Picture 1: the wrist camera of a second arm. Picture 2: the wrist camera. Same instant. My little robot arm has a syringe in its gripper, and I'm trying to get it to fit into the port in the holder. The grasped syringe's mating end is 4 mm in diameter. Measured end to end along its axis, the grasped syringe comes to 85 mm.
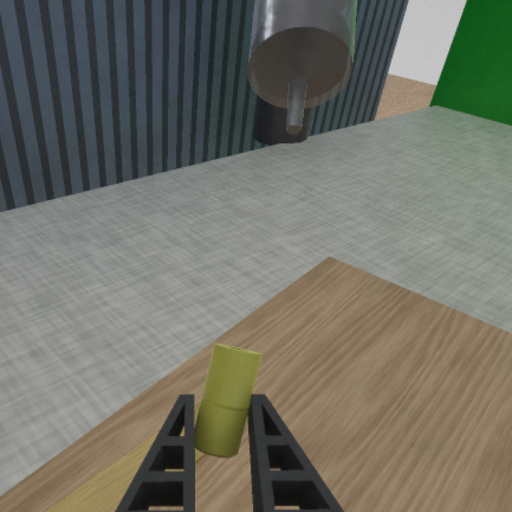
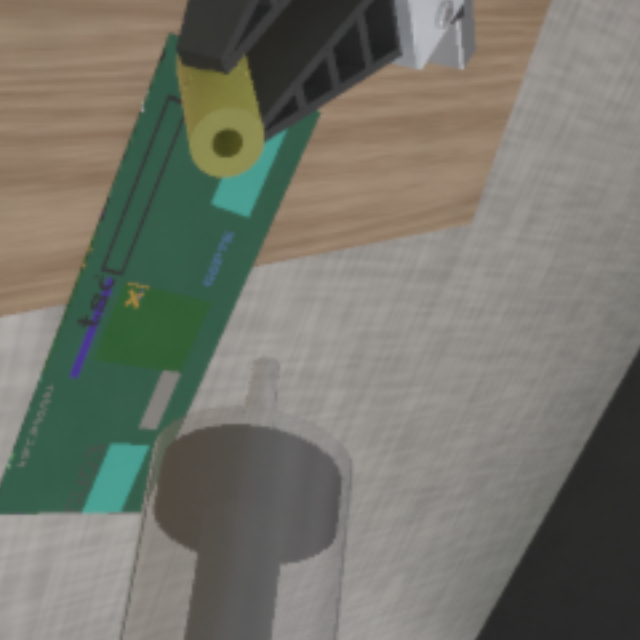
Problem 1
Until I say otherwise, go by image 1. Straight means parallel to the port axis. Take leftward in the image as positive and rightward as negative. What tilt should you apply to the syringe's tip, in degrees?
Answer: 7°
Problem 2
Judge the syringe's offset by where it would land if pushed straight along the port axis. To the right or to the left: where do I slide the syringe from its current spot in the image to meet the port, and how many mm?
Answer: To the left, 0.9 mm
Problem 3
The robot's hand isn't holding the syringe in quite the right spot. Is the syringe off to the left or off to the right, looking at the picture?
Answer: It's off to the right.
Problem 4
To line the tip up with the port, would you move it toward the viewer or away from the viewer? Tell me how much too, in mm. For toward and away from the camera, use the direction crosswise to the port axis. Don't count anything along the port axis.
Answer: toward, 0.6 mm
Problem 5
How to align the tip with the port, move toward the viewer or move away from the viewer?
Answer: toward
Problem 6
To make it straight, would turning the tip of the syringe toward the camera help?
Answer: No
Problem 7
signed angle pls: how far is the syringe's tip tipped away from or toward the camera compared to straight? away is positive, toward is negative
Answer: -16°
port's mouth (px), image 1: [238, 348]
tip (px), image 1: [293, 129]
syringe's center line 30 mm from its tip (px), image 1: [304, 12]
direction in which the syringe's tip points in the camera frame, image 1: [-0.11, 0.98, -0.18]
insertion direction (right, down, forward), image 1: [-0.22, 0.97, 0.10]
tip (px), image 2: [266, 364]
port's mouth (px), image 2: [227, 143]
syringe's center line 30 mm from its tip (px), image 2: [234, 587]
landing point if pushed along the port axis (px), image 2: [221, 139]
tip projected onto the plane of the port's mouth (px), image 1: [242, 349]
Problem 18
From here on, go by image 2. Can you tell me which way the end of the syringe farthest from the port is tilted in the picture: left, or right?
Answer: Left
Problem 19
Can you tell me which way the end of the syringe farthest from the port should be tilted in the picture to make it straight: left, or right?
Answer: Right
